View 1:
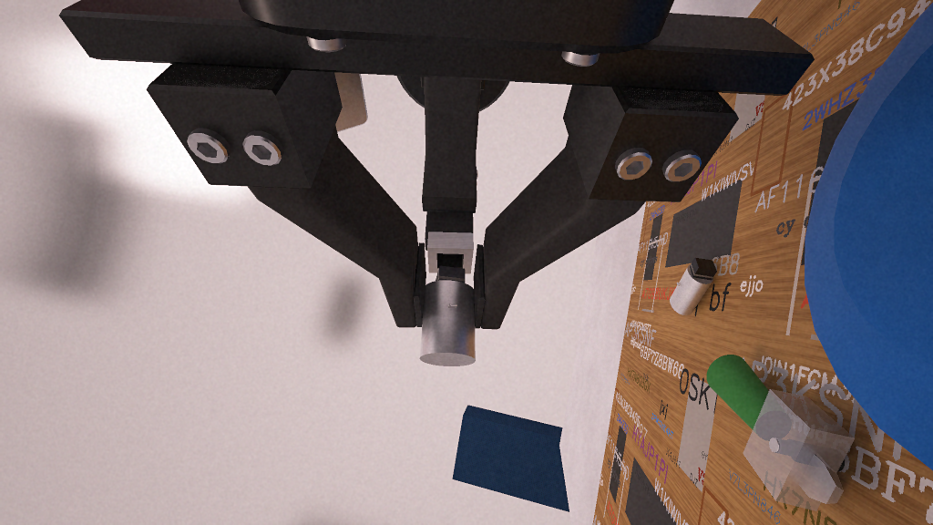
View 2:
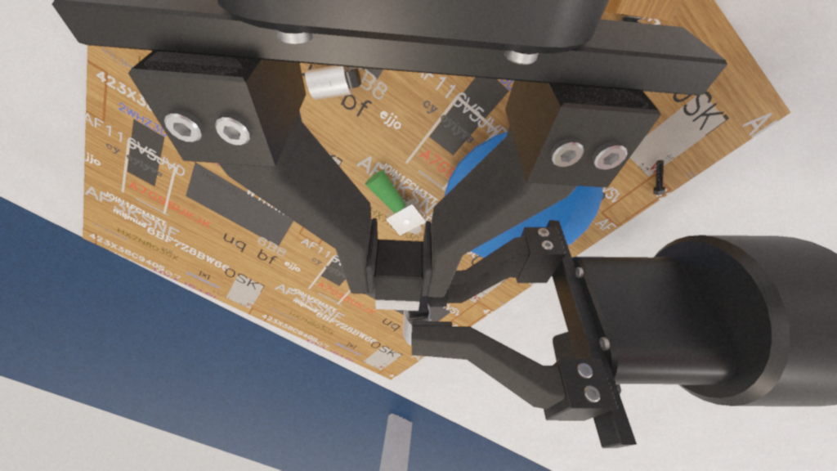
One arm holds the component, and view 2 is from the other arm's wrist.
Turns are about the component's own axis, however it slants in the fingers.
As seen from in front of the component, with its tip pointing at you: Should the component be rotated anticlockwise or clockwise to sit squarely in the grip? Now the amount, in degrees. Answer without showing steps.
10° clockwise
